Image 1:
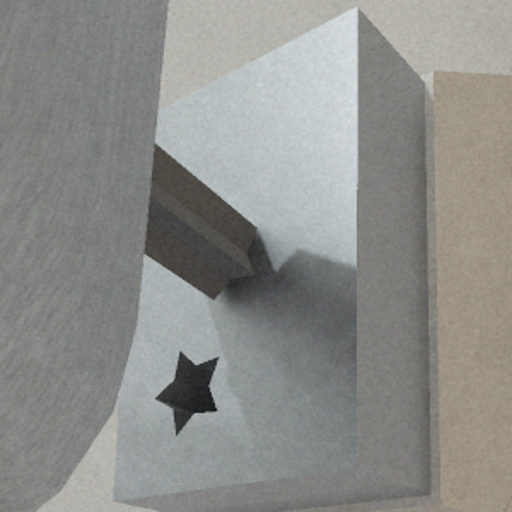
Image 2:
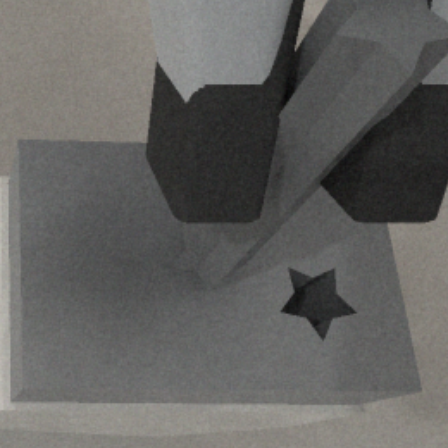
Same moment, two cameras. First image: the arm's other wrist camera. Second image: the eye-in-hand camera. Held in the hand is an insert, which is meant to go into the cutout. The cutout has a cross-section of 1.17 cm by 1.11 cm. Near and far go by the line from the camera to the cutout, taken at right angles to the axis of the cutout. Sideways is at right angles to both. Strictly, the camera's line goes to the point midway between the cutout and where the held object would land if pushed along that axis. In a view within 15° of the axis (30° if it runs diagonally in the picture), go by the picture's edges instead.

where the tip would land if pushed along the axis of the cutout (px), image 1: [230, 261]
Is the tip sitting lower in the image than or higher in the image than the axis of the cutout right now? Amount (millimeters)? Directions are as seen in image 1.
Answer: higher, 16.9 mm
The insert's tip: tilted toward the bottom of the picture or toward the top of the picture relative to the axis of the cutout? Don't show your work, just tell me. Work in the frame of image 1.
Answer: down
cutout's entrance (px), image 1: [189, 390]
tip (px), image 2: [206, 256]
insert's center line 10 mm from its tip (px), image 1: [177, 223]
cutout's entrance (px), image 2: [316, 299]
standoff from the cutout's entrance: 0.6 mm
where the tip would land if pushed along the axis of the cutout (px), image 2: [204, 257]
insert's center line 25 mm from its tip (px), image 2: [265, 181]
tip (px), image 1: [227, 260]
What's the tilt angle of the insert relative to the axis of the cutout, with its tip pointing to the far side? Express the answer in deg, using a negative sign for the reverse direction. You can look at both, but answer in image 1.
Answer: 1
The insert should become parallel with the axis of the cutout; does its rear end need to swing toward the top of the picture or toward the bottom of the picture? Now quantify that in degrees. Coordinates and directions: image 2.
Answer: down, 3°
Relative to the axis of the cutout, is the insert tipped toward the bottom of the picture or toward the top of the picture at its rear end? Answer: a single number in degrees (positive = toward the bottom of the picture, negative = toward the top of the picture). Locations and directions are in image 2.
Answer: -3
